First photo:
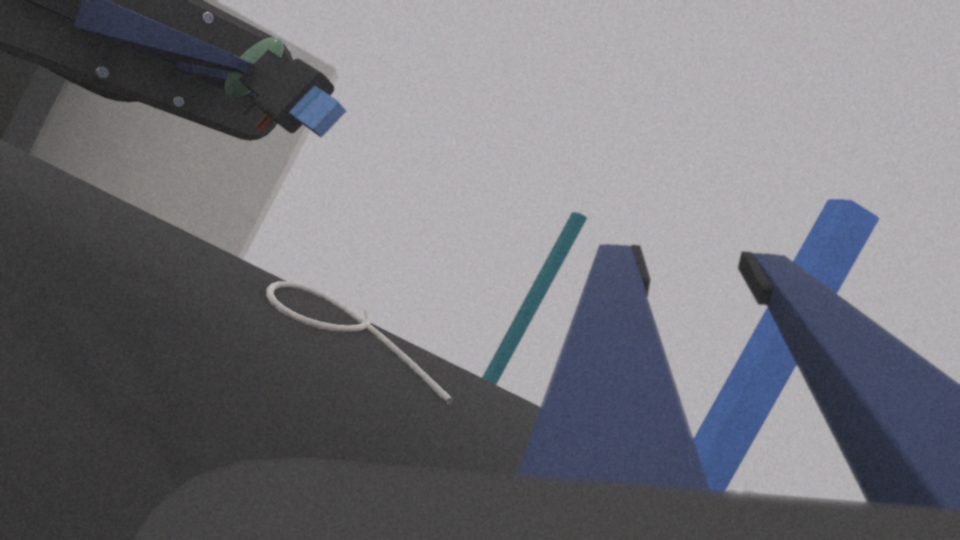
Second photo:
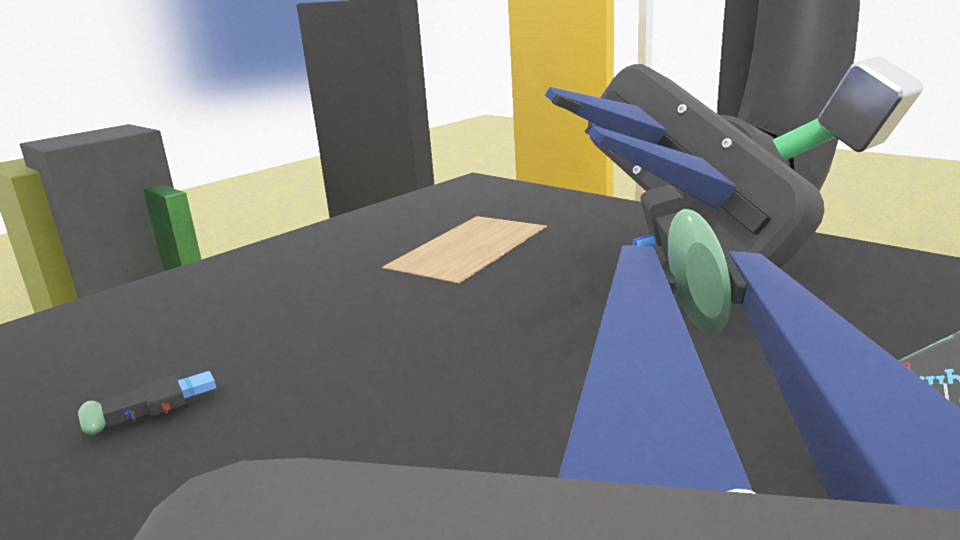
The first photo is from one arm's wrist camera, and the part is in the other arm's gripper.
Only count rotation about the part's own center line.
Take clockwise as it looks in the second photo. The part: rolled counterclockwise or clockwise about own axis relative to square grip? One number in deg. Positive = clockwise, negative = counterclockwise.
-21
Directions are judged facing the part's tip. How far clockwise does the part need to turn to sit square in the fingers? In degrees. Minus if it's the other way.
-21
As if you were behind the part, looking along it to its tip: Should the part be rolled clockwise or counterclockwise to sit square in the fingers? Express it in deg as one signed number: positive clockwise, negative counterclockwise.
21
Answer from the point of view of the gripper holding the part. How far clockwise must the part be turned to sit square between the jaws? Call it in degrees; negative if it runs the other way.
21
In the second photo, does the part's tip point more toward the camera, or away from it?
away
